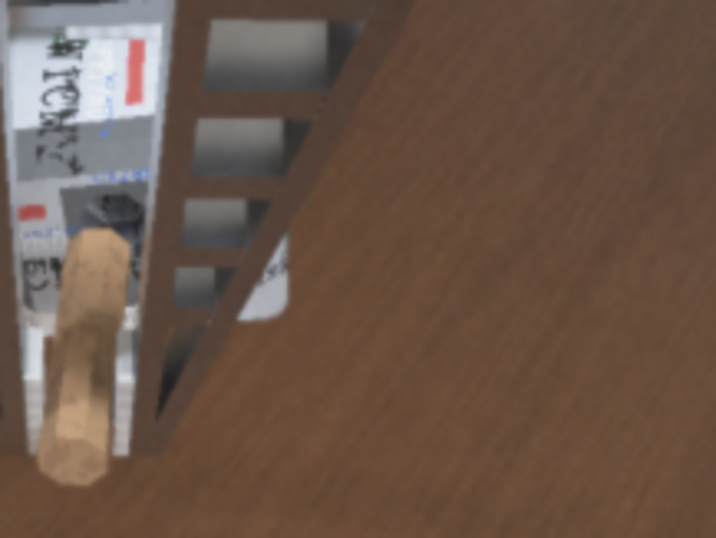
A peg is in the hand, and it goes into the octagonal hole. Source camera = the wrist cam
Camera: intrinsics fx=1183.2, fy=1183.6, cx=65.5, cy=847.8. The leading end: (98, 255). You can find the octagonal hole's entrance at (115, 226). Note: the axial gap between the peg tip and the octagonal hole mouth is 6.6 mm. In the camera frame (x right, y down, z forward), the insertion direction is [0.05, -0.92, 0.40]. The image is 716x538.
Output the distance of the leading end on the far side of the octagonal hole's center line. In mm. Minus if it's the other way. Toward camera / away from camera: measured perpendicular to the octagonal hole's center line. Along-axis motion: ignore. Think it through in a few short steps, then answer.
Leading end at (98, 255), octagonal hole at (115, 226)
Gap along the axis ≈ 6.6 mm
Pushed straight in, it lands at (101, 213)
Its miss has a component of 12.3 px closer to the camera
Scale that way ≈ 7.85 px/mm
Offset = 12.3 / 7.85 = 1.6 mm
So: -1.6
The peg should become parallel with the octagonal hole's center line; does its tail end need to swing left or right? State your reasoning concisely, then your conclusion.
Leading end at (98, 255)
20 mm back along its center line: (80, 398)
If it were straight, that would be at (90, 394)
The difference has a component of 10.5 px left
At about 9.66 px/mm, that's 10.5 / 9.66 = 1.1 mm
Its tail end leans asin(1.1 / 20) = 3° that way, so its leading end points right
So: right
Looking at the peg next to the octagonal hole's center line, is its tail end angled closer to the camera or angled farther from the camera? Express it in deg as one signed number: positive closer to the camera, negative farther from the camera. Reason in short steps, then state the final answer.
Leading end at (98, 255)
20 mm back along its center line: (80, 398)
If it were straight, that would be at (90, 394)
The difference has a component of 4.5 px farther from the camera
At about 7.21 px/mm, that's 4.5 / 7.21 = 0.6 mm
Its tail end leans asin(0.6 / 20) = 2° that way, so its leading end points closer to the camera
So: -2
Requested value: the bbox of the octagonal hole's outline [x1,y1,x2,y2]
[79, 193, 151, 257]
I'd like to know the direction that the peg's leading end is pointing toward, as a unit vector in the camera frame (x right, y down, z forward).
[0.11, -0.92, 0.37]
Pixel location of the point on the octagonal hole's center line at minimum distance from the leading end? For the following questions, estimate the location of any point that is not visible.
(113, 268)
